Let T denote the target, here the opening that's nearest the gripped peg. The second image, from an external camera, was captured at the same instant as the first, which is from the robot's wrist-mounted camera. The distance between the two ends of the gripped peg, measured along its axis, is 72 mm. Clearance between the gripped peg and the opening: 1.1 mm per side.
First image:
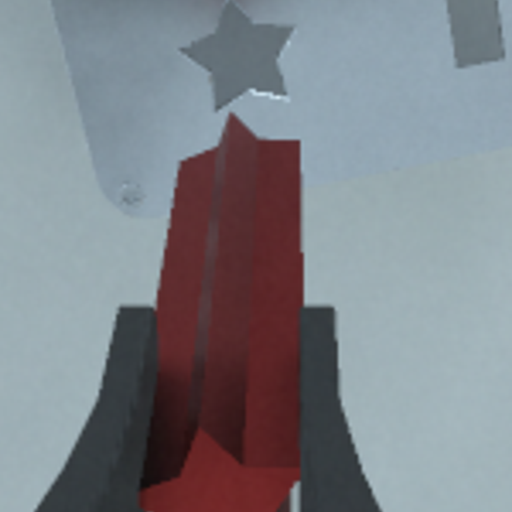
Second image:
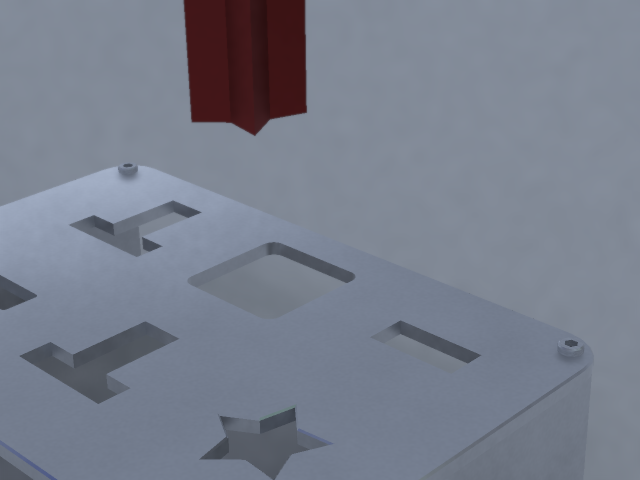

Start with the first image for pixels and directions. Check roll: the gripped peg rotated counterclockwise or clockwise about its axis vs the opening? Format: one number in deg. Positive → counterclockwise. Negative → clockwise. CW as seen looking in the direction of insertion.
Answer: 0

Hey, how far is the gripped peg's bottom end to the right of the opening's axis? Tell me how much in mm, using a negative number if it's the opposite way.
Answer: -0.5

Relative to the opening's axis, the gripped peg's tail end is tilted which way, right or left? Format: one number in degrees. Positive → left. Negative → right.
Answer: 3

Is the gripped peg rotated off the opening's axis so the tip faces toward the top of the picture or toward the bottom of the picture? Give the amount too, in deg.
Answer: 5° up

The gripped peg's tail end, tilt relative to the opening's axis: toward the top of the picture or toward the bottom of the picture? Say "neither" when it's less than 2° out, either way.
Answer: Down
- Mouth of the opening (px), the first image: (241, 57)
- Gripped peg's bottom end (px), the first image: (243, 168)
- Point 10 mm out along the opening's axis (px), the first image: (242, 73)
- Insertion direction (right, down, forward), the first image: [-0.05, -0.37, 0.93]
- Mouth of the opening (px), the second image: (264, 439)
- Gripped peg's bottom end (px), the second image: (247, 109)
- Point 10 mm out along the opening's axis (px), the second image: (261, 386)
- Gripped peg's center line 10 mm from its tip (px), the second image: (244, 43)
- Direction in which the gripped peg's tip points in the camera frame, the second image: [0.01, 0.86, 0.51]
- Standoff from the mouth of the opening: 56.4 mm
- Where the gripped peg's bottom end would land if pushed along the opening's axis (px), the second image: (262, 441)
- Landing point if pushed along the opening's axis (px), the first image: (238, 59)
